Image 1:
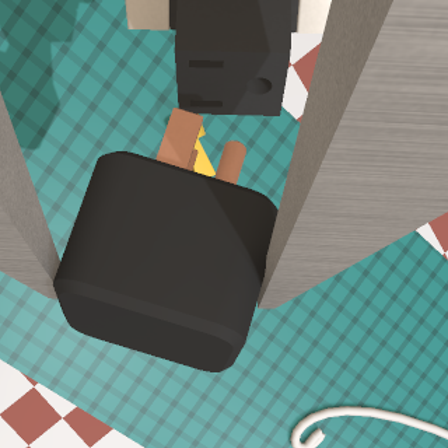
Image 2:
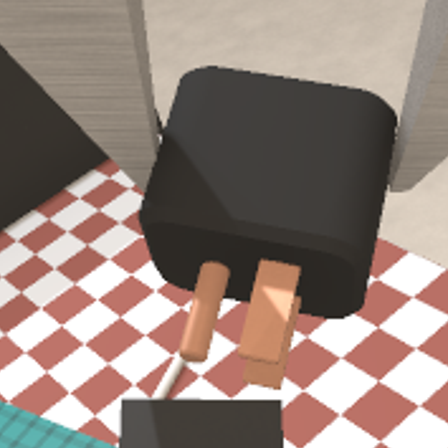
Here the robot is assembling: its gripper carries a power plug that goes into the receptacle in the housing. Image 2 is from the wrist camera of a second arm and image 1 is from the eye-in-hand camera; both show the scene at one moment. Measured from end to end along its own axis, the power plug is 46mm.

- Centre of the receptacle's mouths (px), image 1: (230, 85)
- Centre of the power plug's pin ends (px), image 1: (209, 137)
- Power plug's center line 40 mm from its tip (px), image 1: (154, 309)
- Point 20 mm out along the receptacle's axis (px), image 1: (227, 172)
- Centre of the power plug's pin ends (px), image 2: (227, 366)
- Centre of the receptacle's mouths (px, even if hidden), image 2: (201, 417)
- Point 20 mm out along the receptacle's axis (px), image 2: (202, 293)
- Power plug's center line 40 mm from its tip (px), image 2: (282, 149)
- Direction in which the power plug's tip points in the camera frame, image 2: [-0.25, 0.88, -0.40]
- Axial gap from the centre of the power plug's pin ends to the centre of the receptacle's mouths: 9.4 mm
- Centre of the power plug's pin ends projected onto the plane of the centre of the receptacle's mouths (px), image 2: (227, 425)
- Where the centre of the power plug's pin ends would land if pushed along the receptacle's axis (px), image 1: (211, 98)
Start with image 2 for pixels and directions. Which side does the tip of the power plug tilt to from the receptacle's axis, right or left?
Left
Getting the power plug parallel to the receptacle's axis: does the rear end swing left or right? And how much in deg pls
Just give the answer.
Left, 14 degrees
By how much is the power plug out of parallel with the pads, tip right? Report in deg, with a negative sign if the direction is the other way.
-14
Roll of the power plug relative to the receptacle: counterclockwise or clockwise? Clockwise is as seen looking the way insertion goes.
Clockwise
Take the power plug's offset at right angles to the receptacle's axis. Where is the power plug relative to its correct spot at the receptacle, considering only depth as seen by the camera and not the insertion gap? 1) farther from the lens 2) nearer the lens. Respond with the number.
1
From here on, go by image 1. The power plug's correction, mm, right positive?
4.0 mm
